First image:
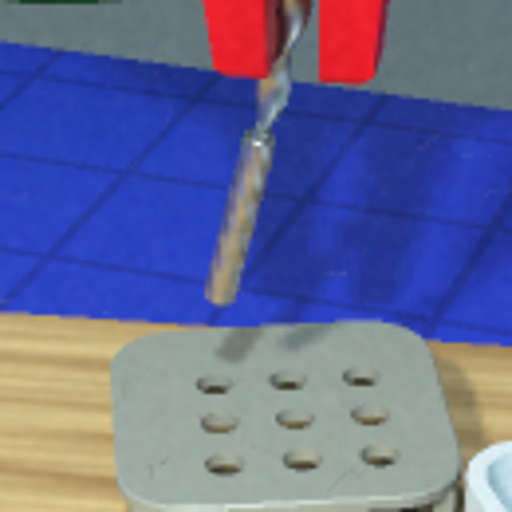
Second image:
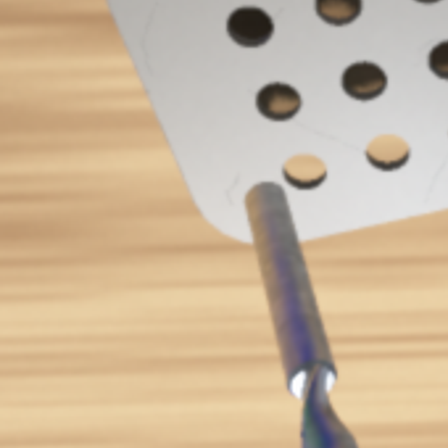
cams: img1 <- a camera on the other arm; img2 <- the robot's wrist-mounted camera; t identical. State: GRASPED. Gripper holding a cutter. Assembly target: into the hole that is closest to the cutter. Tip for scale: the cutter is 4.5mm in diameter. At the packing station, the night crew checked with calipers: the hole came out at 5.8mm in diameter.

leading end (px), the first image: (218, 298)
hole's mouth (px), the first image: (219, 422)
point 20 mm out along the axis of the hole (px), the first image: (216, 301)
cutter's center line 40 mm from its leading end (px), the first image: (285, 40)
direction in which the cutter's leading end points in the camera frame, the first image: [-0.22, 0.74, 0.64]
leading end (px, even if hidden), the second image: (264, 196)
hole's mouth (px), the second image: (278, 101)
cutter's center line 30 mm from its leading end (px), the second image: (322, 419)
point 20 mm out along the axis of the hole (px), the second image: (264, 204)
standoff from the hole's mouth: 19.9 mm
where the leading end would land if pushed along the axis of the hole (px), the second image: (278, 94)
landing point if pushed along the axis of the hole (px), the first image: (221, 419)
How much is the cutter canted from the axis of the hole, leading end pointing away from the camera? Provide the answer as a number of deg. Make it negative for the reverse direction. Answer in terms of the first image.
3
